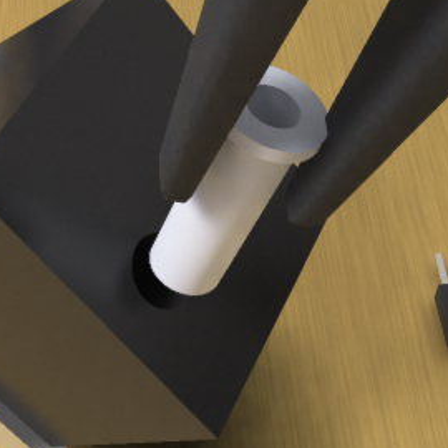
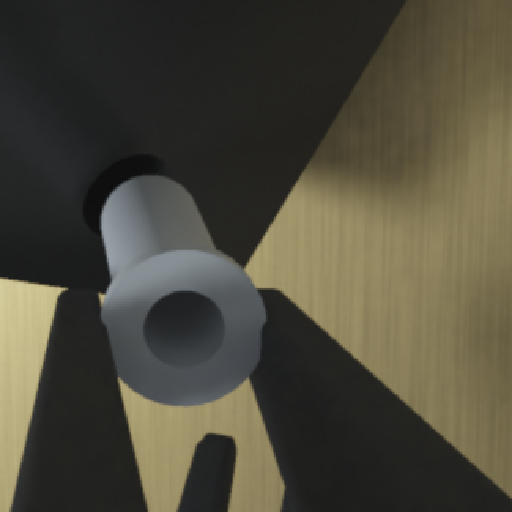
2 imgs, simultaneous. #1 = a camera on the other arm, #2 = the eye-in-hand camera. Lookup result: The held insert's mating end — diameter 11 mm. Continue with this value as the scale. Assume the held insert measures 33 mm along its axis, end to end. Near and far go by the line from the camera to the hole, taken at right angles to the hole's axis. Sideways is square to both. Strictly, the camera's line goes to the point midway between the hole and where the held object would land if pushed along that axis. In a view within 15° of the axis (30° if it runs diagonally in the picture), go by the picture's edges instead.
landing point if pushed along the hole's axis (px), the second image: x=128, y=195
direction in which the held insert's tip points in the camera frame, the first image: [-0.31, 0.57, 0.76]
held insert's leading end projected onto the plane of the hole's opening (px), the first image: x=161, y=269
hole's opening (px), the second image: x=128, y=196
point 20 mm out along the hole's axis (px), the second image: x=216, y=304
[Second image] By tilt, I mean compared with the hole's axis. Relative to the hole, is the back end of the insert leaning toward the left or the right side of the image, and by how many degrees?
Toward the left side, 7 degrees
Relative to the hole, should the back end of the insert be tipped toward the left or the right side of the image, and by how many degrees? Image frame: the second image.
Toward the right side, 7 degrees
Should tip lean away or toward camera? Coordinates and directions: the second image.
toward
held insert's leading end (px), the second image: x=150, y=222
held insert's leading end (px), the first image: x=185, y=264
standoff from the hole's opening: 5.3 mm
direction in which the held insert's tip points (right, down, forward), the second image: [0.02, -0.18, 0.98]
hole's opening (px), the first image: x=161, y=270
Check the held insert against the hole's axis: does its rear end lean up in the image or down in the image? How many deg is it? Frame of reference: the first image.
up, 30°
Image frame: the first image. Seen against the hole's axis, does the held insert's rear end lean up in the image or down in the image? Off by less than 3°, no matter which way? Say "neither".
up
